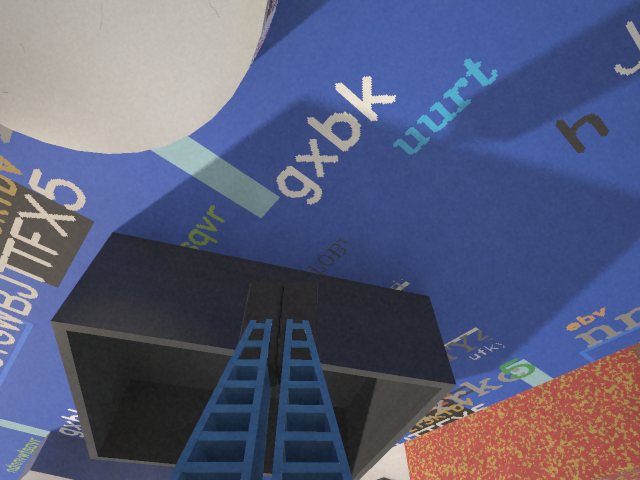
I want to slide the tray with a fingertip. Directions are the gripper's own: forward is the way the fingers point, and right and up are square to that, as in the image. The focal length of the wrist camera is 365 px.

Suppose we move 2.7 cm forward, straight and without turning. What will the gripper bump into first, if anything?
Nothing

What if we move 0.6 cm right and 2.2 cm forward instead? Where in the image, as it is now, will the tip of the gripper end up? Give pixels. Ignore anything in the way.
(304, 251)

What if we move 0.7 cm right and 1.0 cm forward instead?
(307, 274)
